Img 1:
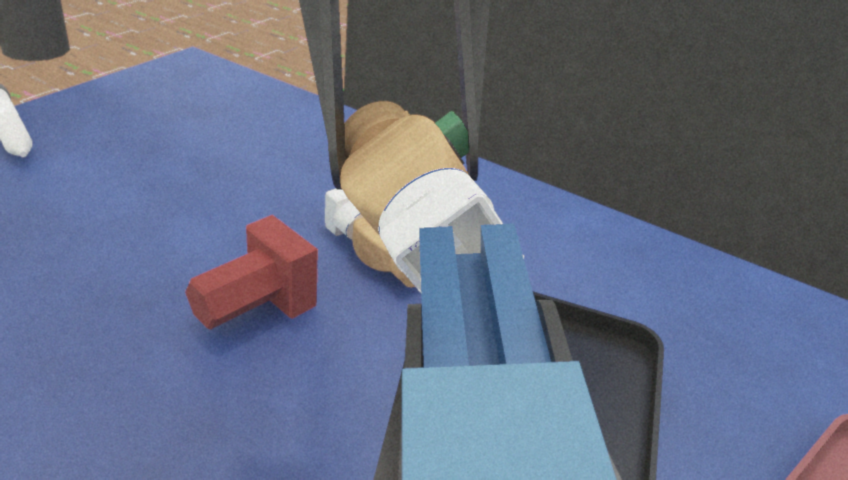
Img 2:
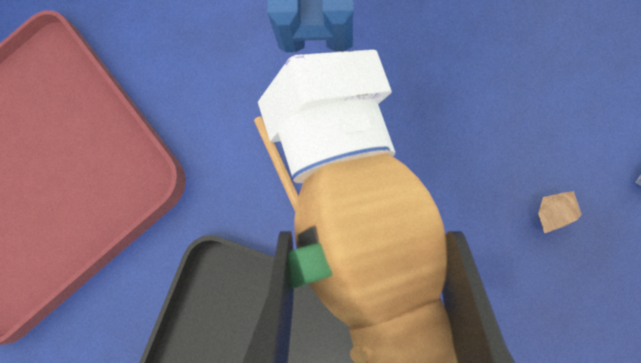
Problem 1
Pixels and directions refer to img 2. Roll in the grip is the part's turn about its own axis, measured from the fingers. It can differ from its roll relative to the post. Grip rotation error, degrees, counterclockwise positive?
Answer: -28°

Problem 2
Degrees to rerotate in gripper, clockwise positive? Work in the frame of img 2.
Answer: -28°

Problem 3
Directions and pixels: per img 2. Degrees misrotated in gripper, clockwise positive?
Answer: +28°

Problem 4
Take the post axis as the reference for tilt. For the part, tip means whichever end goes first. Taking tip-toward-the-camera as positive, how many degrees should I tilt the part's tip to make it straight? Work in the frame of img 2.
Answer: 2 degrees

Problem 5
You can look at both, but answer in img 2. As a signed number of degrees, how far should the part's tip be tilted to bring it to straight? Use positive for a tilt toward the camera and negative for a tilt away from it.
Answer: +2°

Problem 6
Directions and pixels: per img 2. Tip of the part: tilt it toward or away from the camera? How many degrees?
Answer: Toward, 2°

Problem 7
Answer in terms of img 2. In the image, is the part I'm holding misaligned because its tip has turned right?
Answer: No

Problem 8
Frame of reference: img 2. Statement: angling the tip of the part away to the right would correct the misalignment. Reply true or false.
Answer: true

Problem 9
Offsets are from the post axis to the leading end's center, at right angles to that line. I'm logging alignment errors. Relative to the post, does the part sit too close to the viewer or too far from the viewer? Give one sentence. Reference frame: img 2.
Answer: It sits too far from the viewer.

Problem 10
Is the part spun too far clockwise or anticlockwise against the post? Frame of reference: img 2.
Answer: clockwise

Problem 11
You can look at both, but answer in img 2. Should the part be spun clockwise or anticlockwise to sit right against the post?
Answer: anticlockwise
